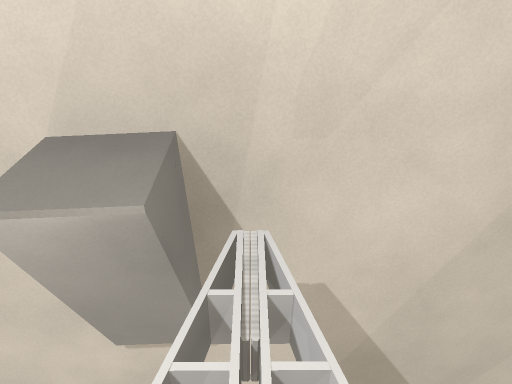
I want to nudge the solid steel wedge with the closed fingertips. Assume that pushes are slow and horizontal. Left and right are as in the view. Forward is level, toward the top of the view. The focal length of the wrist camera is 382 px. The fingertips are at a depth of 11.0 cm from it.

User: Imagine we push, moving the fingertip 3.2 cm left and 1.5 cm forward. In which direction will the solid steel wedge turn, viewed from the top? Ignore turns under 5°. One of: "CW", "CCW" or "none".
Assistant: CCW

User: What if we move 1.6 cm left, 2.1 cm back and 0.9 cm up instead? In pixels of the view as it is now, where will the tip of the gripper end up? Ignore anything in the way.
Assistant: (197, 325)

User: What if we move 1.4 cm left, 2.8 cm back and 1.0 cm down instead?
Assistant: (210, 293)

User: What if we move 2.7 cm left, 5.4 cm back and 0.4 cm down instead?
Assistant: (178, 357)
